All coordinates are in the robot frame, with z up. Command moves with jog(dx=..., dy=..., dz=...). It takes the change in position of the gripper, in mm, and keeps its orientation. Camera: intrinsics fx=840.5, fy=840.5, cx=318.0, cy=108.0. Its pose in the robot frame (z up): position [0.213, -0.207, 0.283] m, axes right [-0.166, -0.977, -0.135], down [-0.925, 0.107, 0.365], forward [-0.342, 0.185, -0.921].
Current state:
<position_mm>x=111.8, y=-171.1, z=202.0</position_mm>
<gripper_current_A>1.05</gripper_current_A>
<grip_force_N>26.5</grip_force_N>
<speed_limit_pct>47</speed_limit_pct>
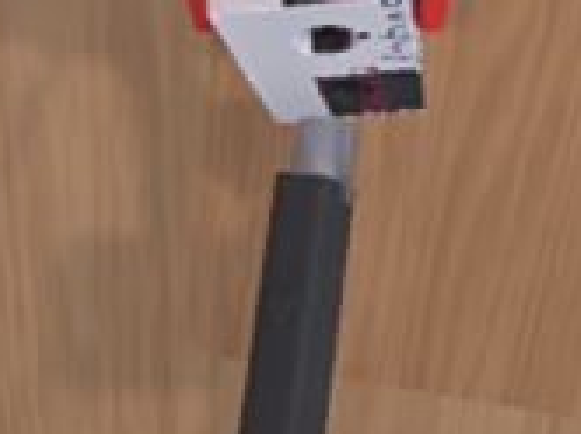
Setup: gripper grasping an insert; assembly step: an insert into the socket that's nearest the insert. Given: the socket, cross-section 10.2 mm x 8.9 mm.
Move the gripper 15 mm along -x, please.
jog(dx=-15.0, dy=0.0, dz=0.0)
